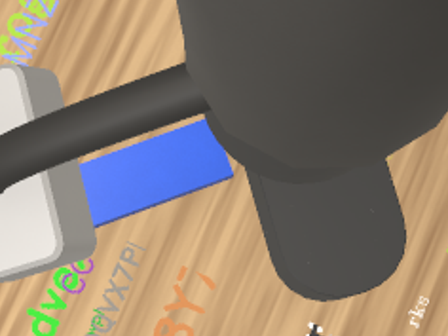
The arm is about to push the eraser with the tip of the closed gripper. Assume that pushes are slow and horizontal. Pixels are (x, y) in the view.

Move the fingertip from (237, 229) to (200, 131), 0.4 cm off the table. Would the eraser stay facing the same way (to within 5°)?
No.
